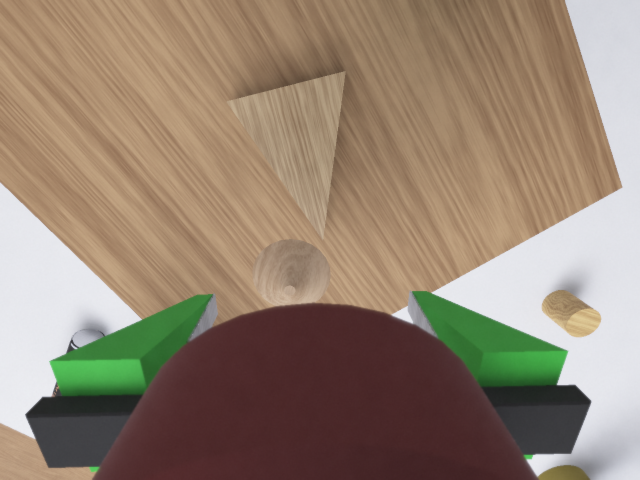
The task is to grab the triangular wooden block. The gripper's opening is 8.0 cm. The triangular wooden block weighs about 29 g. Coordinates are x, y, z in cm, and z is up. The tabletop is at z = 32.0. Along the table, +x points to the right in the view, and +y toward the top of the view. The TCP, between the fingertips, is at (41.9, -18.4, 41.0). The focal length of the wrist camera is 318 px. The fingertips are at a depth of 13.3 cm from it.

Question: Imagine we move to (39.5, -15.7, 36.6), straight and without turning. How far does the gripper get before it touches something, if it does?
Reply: All the way

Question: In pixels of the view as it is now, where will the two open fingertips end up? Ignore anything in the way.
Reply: (187, 212) and (343, 210)

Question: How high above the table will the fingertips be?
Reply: 4.6 cm

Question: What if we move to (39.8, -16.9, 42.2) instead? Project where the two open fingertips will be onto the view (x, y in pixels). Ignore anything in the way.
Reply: (145, 288) and (365, 285)

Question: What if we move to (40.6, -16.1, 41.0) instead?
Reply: (177, 254) and (382, 252)

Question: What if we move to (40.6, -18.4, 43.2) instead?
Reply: (163, 337) and (390, 333)

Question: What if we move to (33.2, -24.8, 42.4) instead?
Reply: (26, 451) and (210, 447)

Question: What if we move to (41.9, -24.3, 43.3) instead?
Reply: (217, 457) and (410, 452)

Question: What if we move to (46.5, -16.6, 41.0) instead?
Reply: (327, 264) and (524, 261)

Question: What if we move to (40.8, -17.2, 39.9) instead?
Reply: (196, 266) and (379, 263)

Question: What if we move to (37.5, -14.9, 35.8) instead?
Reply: (153, 194) and (305, 192)
